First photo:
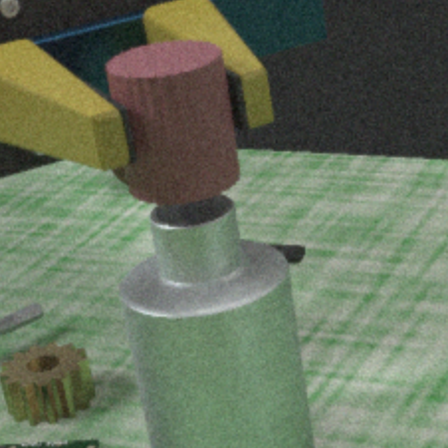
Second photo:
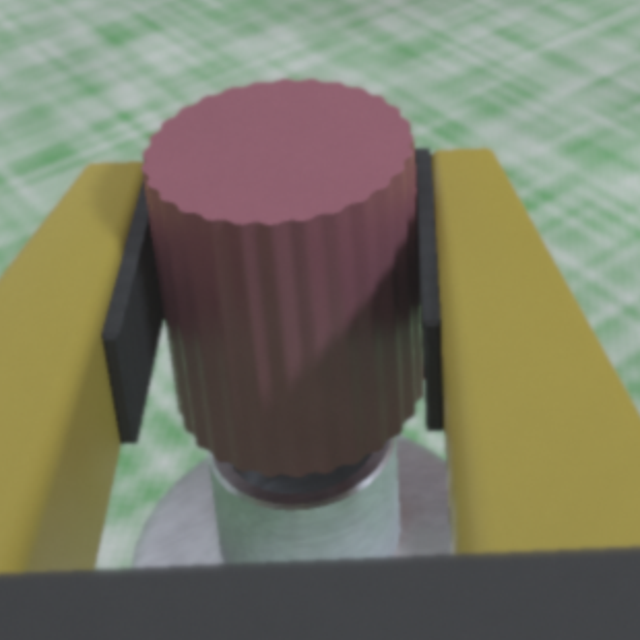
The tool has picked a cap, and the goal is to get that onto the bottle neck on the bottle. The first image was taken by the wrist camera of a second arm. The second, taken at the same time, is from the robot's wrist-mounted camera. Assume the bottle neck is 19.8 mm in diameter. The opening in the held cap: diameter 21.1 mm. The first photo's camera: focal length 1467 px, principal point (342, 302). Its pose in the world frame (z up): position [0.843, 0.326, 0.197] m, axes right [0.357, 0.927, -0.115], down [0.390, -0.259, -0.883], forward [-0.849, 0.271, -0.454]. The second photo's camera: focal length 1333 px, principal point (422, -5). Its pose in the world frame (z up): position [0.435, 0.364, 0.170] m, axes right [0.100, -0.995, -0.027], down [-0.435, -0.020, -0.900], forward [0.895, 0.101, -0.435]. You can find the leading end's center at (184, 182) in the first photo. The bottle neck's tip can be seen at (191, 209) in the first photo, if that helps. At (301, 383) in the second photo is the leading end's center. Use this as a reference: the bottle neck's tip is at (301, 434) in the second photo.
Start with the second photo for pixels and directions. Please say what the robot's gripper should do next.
It's lined up and straight, so slide it straight on.
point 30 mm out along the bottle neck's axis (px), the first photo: (169, 83)
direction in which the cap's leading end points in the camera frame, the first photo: [0.11, 0.89, 0.45]
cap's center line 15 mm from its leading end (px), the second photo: (290, 265)
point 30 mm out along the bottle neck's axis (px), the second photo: (280, 196)
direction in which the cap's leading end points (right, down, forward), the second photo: [0.04, 0.90, 0.44]
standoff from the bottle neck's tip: 6.8 mm
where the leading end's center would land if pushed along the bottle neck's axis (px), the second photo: (306, 434)
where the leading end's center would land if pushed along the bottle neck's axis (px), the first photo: (189, 209)
